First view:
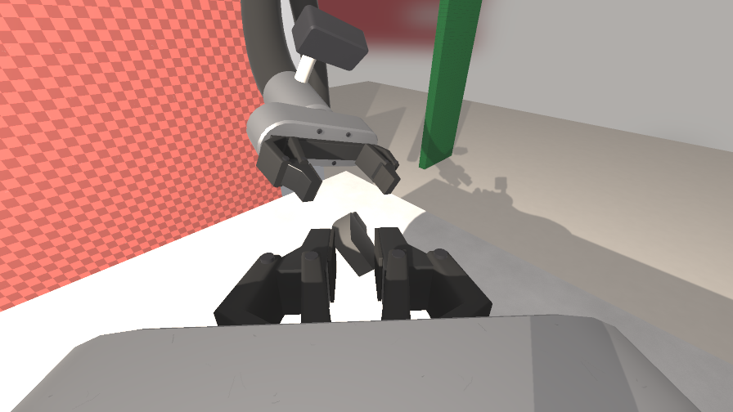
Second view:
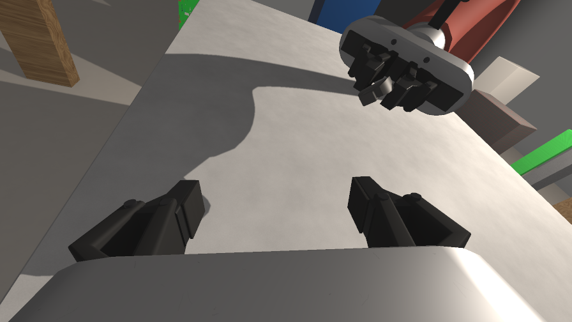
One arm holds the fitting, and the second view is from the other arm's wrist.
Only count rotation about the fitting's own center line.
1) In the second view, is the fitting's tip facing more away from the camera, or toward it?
Toward

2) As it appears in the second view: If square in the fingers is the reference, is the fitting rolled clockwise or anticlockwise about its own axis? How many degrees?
Clockwise, 31 deg

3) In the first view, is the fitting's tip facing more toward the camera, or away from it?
Away
